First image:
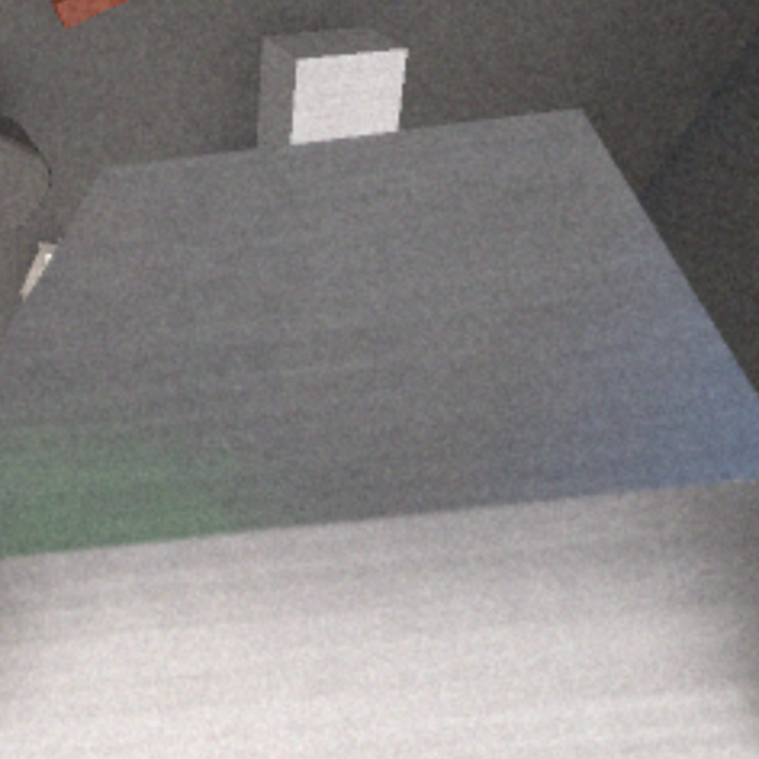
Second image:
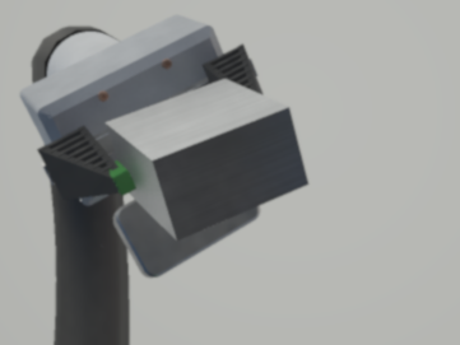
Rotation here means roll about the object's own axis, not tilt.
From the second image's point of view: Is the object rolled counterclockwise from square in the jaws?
no
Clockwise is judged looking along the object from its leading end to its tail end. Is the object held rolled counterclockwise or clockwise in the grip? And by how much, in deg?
clockwise, 7 degrees
